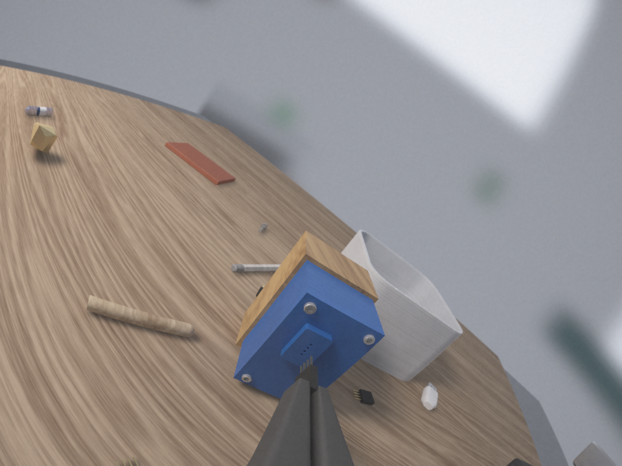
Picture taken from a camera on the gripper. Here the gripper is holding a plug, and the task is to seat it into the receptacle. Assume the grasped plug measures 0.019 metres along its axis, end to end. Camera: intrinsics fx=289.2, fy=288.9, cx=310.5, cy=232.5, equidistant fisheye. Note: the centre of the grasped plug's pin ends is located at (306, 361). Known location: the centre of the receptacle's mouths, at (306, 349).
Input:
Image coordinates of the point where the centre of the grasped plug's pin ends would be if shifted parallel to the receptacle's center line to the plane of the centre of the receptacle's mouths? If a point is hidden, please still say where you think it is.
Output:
(306, 349)

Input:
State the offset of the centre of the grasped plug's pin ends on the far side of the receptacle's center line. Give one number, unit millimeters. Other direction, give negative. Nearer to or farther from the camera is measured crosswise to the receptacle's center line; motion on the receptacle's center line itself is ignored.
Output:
0

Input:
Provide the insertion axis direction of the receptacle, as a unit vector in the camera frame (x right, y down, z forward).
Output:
[-0.01, -0.36, 0.93]

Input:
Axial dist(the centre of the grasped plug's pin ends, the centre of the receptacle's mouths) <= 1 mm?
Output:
No

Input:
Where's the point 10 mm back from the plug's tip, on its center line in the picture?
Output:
(306, 378)

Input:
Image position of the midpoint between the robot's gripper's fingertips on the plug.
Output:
(305, 389)

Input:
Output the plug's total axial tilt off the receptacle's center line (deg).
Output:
0°
